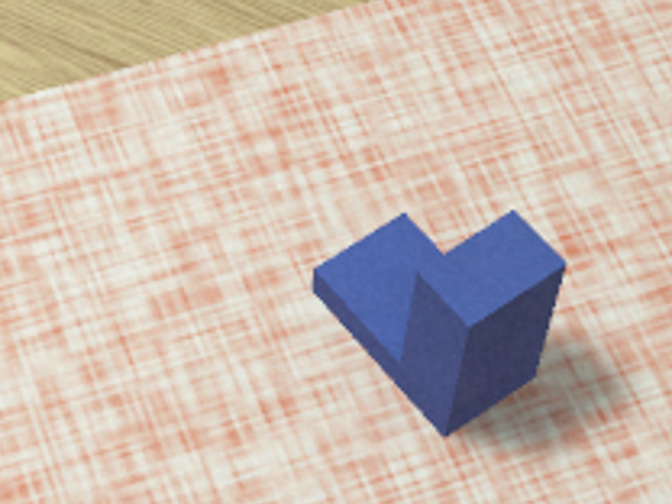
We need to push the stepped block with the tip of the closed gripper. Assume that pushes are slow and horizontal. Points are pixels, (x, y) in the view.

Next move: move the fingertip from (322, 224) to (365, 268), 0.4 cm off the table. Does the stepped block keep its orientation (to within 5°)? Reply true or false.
true
